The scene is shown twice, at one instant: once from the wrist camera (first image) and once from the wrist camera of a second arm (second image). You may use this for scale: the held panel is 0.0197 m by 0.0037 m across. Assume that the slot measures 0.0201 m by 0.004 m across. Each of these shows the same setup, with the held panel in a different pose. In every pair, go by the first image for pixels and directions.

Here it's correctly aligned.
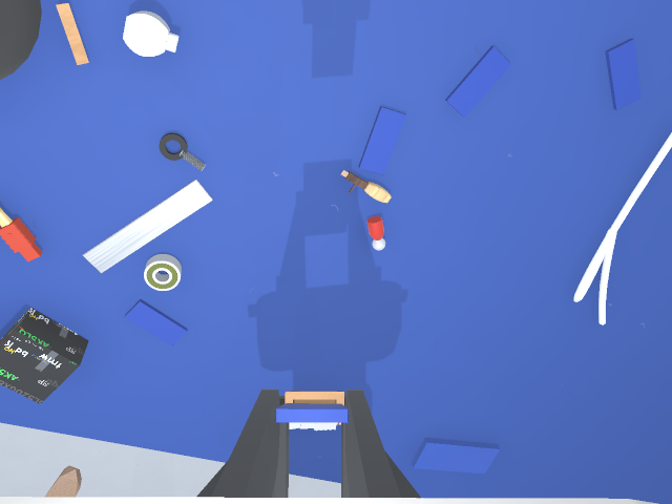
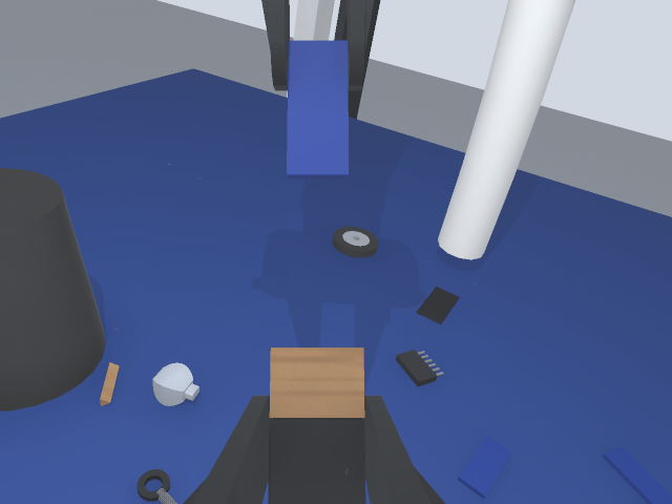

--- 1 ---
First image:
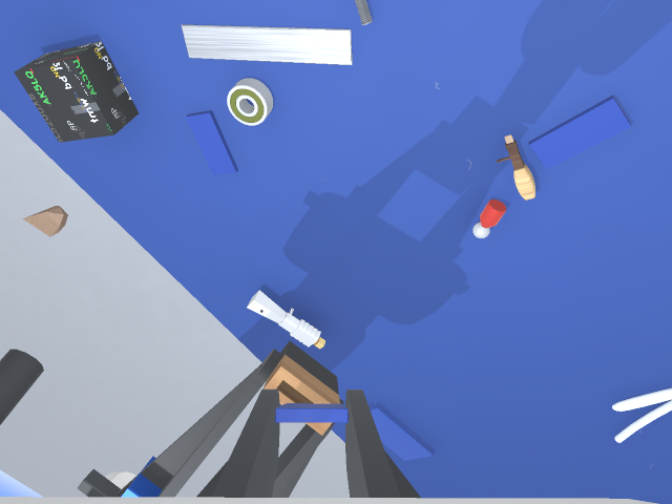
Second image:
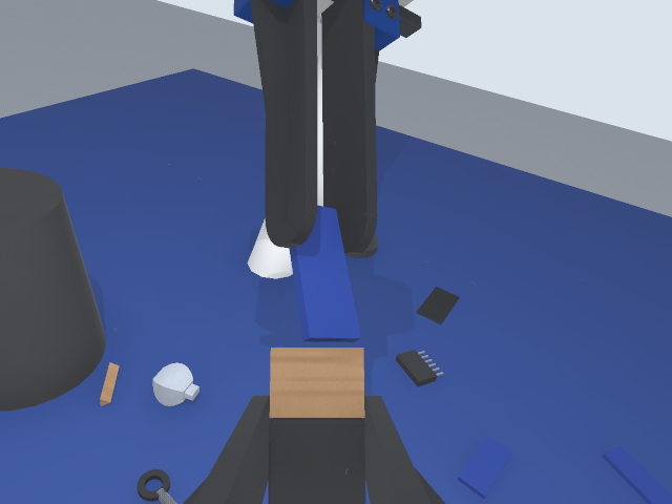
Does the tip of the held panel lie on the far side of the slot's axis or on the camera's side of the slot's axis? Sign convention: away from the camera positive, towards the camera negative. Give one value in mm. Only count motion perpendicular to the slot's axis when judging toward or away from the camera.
2

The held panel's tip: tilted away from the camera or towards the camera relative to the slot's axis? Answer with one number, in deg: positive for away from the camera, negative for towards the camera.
16
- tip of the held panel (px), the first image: x=313, y=408

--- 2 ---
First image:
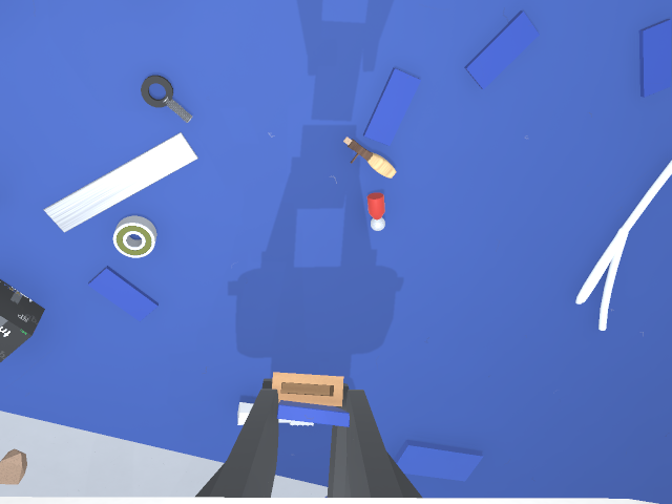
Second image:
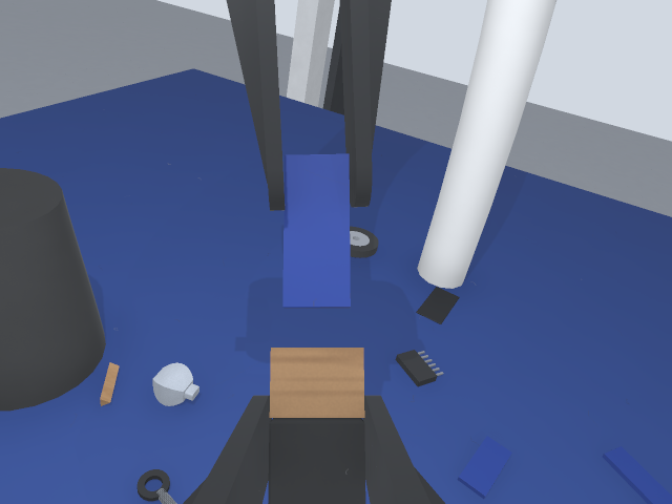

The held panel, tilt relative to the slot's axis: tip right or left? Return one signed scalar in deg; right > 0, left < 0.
0

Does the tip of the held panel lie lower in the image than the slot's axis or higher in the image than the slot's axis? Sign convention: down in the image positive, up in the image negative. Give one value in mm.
7

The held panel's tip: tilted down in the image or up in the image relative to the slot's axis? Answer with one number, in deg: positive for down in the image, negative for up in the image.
0
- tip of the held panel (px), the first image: x=307, y=408
